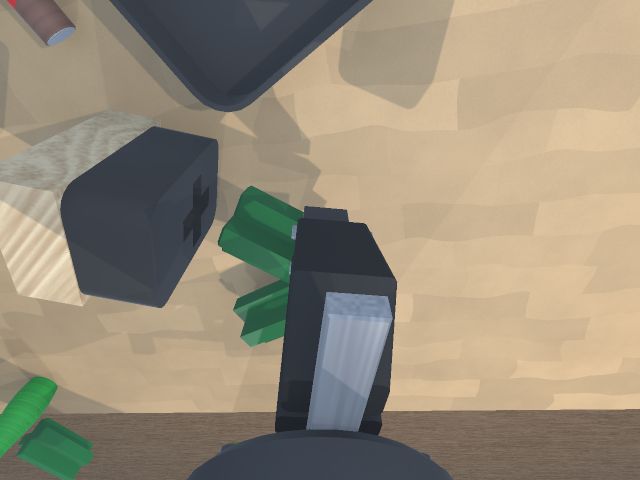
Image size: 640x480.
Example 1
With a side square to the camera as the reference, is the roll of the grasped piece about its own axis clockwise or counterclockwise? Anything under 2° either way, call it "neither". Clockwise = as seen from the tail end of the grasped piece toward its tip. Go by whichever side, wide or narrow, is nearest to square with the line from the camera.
counterclockwise
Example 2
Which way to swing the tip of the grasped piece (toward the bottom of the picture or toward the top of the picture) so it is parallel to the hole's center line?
down
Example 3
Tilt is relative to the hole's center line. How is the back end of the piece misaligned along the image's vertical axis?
Tilted down
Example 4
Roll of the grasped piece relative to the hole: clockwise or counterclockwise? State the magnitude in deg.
1° clockwise
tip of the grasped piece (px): (234, 217)
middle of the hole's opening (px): (197, 211)
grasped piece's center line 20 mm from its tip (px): (272, 237)
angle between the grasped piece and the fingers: 79°
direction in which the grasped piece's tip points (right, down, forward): [-0.89, -0.45, -0.08]
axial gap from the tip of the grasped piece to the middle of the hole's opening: 17.4 mm
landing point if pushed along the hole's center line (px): (197, 210)
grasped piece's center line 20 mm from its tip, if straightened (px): (276, 226)
